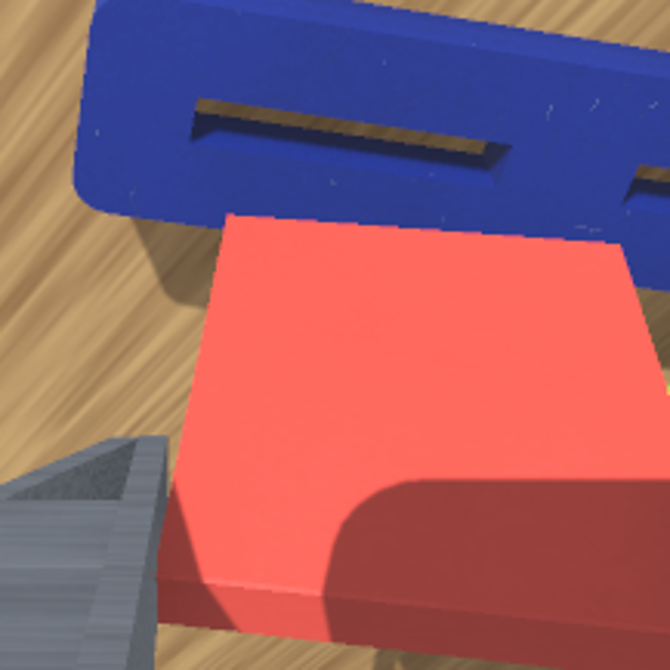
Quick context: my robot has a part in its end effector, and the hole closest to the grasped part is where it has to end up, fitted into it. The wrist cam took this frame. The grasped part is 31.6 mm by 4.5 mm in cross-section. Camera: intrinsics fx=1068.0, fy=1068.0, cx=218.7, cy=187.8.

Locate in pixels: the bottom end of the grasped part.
(417, 249)
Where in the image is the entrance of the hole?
(351, 144)
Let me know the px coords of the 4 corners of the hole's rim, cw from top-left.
(197, 97), (513, 145), (496, 189), (188, 143)
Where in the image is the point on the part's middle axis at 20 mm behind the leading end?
(426, 425)
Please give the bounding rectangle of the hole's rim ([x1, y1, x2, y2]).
[188, 97, 513, 189]
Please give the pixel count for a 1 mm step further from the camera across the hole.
8.5
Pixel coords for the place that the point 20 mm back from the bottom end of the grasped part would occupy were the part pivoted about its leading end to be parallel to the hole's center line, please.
(466, 425)
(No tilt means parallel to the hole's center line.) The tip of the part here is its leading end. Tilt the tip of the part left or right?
Left
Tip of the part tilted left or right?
Right
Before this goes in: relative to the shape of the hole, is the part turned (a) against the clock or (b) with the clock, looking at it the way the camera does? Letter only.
a
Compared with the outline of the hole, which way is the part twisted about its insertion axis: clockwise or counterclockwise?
It's twisted counterclockwise.
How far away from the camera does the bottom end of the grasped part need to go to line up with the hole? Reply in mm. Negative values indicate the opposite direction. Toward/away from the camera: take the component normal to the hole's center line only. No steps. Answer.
1.9
